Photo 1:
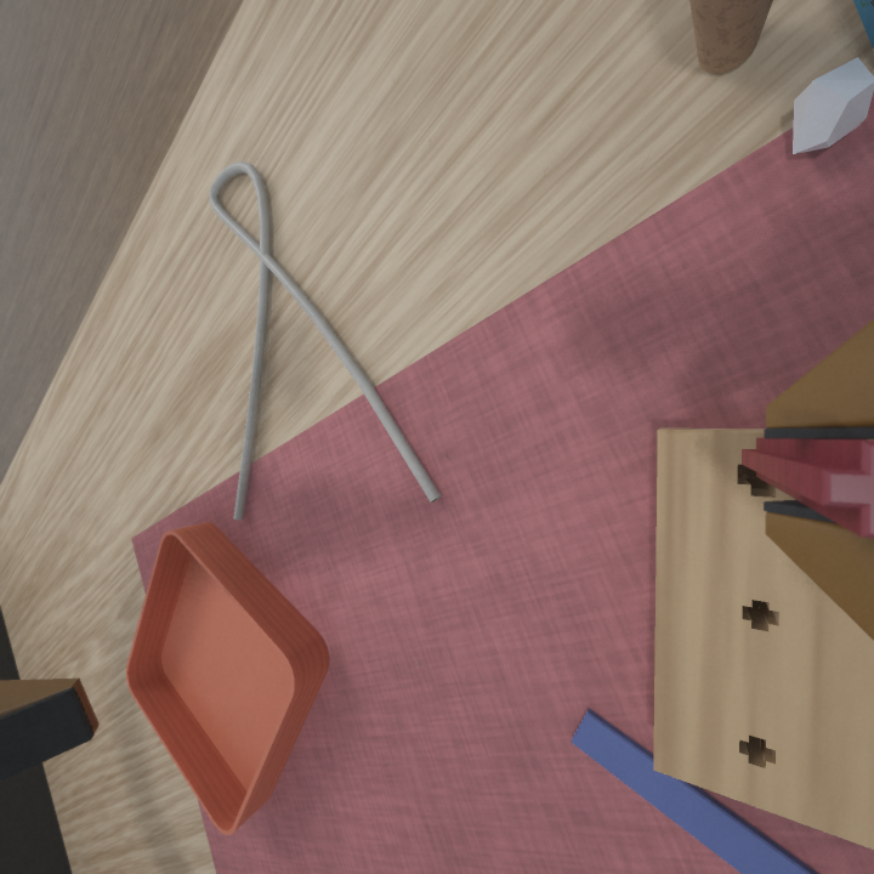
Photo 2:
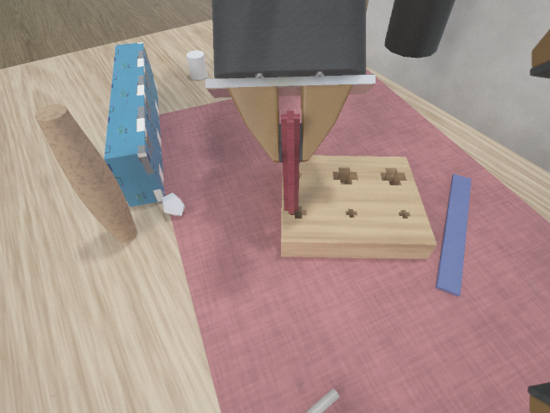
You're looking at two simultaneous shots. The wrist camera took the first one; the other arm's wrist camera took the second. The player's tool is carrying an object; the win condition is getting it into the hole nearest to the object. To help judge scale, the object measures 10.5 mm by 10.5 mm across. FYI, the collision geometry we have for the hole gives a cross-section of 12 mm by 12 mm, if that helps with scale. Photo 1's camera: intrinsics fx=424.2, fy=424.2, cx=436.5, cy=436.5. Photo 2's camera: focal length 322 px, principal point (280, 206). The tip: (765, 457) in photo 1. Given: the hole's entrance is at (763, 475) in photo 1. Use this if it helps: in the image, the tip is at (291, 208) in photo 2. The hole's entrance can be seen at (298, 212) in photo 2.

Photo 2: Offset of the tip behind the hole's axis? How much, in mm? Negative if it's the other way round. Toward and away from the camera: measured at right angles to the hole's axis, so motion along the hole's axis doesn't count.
-0.7
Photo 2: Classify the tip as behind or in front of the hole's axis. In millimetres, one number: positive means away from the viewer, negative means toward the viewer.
-0.7
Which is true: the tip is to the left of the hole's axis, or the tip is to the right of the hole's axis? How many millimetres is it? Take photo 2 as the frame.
Left, 5.5 mm
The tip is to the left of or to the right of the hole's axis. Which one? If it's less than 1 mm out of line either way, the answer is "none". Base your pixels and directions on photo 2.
Left
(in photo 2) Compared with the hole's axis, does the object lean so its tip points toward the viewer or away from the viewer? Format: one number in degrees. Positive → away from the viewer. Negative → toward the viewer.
1
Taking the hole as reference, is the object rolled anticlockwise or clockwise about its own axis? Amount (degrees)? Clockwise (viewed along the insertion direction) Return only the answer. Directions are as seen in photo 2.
0°
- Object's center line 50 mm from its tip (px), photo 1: (813, 469)
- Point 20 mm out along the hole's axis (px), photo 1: (777, 485)
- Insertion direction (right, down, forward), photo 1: [0.50, -0.04, 0.87]
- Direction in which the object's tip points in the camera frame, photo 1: [0.51, 0.00, 0.86]
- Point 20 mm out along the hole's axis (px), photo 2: (299, 194)
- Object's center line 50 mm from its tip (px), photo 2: (290, 158)
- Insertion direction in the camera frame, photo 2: [-0.01, 0.64, 0.77]
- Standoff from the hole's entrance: 4.1 mm
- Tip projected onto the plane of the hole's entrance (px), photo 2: (291, 212)
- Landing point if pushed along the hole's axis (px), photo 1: (762, 455)
